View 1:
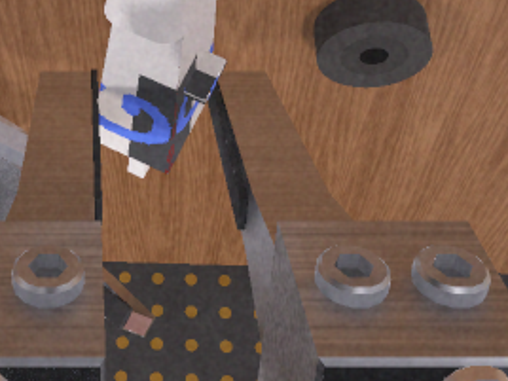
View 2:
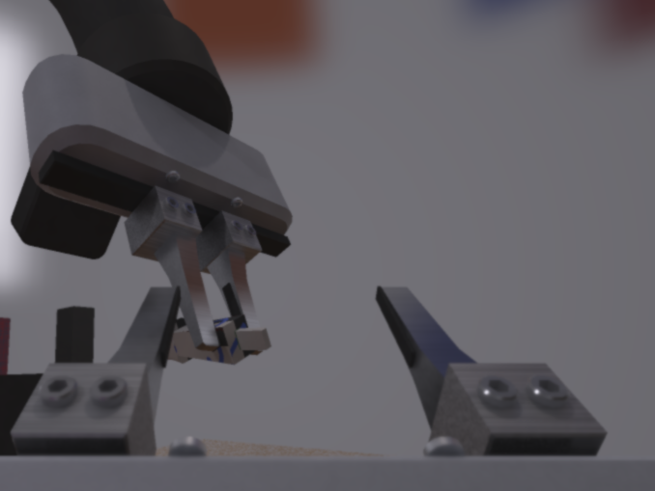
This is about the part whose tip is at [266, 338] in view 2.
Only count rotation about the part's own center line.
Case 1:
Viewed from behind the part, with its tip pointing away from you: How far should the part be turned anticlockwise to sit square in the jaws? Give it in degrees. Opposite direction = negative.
28

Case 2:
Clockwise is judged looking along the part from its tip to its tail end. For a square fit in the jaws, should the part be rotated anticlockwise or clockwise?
clockwise

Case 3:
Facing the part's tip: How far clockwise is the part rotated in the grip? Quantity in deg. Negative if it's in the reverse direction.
-28
